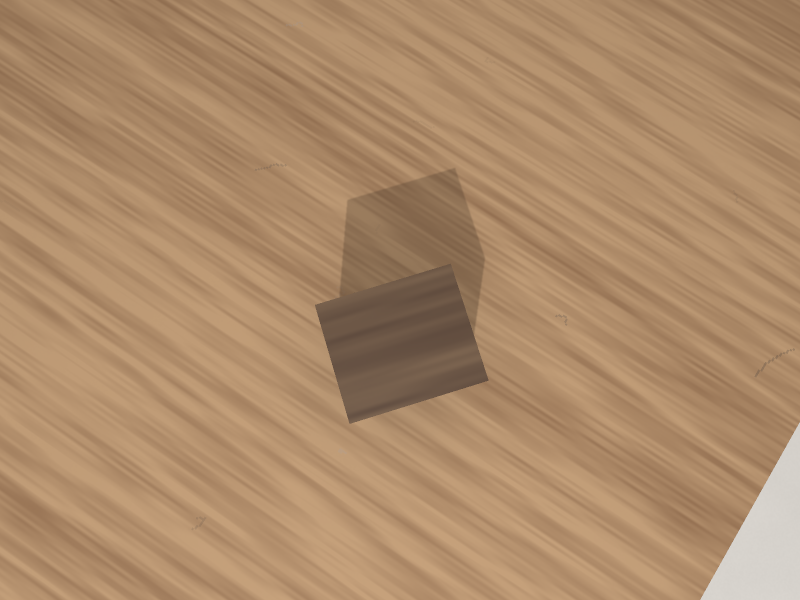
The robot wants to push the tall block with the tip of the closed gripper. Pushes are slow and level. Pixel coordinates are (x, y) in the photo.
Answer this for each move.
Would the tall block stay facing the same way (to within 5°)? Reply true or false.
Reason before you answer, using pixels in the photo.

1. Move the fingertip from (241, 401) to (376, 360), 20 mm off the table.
Center of mass: (401, 350)
The line of the push goes through the center of mass.
That leaves almost no lever to turn it.
Answer: true
